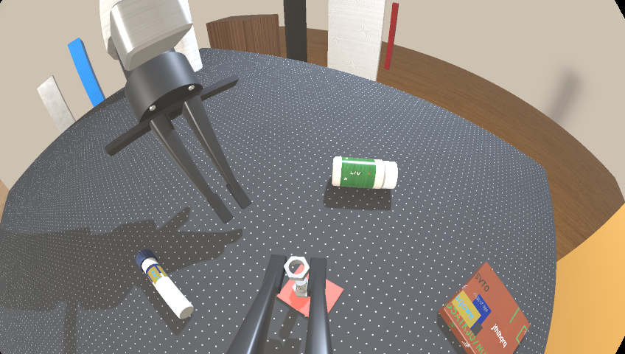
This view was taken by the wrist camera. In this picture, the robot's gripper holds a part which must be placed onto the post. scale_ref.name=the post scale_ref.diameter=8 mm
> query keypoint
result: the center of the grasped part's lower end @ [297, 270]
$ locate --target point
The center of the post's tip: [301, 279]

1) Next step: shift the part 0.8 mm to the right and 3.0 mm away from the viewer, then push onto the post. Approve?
Not yet. That move goes the wrong way. Tilt the part's tail end 2° to the right, pivoting on its bottom. Shift the part 0.8 mm to the right and 3.0 mm toward the viewer. Then guide it straight on.
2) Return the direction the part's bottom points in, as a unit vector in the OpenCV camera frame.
[0.06, 0.66, 0.75]
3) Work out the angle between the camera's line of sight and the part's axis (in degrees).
18°
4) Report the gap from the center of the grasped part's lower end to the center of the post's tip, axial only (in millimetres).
11.4 mm
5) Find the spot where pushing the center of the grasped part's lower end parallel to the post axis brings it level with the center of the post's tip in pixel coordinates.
[298, 275]
